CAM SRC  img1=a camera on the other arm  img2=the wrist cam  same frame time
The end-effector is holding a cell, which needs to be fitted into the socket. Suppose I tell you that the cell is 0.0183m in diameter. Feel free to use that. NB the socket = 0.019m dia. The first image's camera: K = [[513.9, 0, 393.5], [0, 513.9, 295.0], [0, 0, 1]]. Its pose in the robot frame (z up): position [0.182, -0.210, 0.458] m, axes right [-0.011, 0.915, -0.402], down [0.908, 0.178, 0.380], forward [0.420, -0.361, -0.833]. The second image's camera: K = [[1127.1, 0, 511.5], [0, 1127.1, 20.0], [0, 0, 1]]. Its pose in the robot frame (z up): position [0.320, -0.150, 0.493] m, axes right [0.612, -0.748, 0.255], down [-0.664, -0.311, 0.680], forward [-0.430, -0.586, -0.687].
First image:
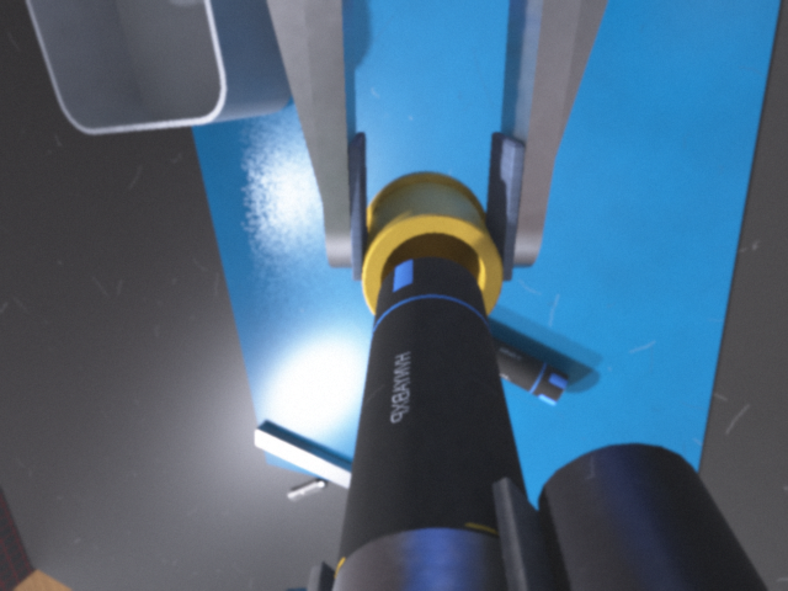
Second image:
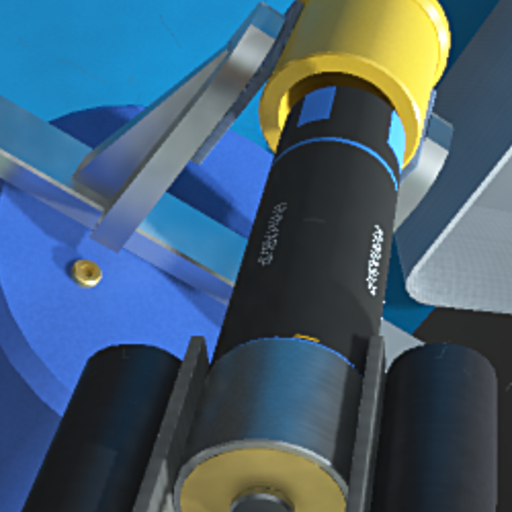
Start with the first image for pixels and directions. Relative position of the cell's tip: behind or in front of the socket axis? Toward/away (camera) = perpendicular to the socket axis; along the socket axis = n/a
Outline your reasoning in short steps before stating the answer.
The first image: leading end at (429, 304), socket at (432, 282)
The second image: leading end at (344, 136), socket at (339, 123)
Let g be the gap along the axis, d the offset away from the first image's camera, and s the offset to the right in the first image
s ≈ -1.1 mm
In the first image it looks 3.6 mm out along the axis: 0.41 g + 0.91 d + 0.01 s = 3.6
In the second image it looks 1.6 mm out along the axis: 0.59 g - 0.8 d - 0.11 s = 1.6
Solving: g = 4.9 mm, d = 1.8 mm
Answer: Behind
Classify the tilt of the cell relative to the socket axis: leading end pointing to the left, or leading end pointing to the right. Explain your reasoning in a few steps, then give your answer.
Leading end at (429, 304)
30 mm back along its center line: (434, 425)
If it were straight, that would be at (445, 415)
The difference has a component of 12.9 px to the left
At about 8.28 px/mm, that's 12.9 / 8.28 = 1.6 mm
Its rear end leans asin(1.6 / 30) = 3° that way, so its leading end points to the right
Answer: Right
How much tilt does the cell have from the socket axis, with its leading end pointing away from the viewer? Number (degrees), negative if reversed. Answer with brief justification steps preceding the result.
If it were straight, the cell would be seen about 27° from end-on
It's seen about 29° from end-on
Its rear end leans 29 - 27 = 2° away from the viewer, so its leading end points toward the viewer
Answer: -2
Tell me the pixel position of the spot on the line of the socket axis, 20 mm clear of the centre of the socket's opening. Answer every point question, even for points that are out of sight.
(442, 339)
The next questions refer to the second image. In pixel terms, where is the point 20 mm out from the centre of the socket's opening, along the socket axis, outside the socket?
(311, 205)
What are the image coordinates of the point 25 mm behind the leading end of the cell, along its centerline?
(320, 245)
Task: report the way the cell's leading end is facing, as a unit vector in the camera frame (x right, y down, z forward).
[-0.01, -0.48, 0.88]
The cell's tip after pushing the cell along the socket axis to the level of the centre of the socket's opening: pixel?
(350, 118)
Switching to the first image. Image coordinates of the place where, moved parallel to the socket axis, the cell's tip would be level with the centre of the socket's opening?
(428, 292)
